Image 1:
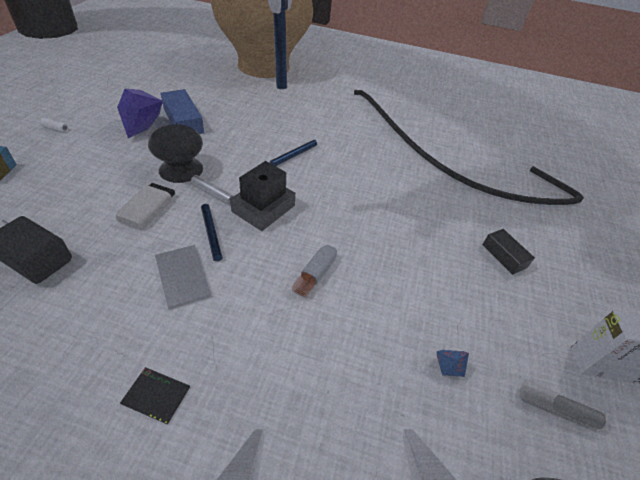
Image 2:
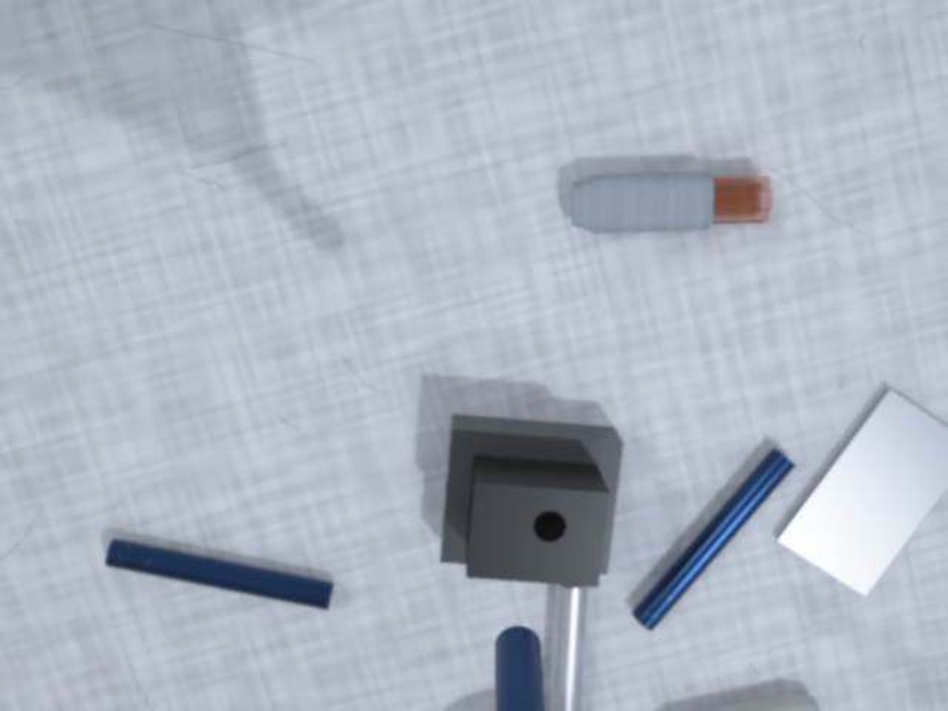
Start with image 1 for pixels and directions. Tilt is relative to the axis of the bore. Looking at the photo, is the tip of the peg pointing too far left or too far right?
It's pointing too far right.
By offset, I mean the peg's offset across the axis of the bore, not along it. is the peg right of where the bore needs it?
yes
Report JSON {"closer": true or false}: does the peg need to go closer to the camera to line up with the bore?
{"closer": true}
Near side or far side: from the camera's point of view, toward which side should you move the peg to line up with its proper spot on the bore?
Near side
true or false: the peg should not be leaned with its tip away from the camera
false
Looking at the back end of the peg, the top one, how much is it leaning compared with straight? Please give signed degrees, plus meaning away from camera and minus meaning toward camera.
+4°
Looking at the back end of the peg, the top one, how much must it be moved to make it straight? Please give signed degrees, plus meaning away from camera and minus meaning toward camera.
-4°
